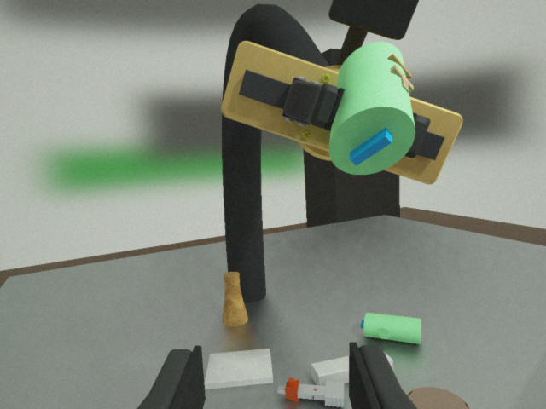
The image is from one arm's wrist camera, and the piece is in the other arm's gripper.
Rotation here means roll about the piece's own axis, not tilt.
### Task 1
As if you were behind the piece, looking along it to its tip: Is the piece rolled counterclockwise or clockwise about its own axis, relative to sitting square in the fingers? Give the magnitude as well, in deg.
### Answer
counterclockwise, 28°
